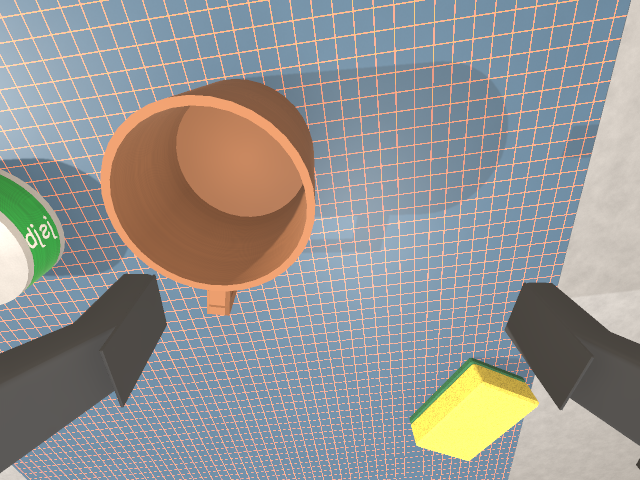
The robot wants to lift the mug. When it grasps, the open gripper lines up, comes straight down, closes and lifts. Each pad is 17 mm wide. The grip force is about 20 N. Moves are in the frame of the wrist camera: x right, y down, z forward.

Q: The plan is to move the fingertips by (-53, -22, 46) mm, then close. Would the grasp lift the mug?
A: No.

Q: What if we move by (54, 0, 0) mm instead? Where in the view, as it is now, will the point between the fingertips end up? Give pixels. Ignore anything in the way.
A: (533, 303)

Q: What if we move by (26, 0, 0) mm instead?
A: (436, 303)

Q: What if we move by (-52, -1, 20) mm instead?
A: (181, 288)
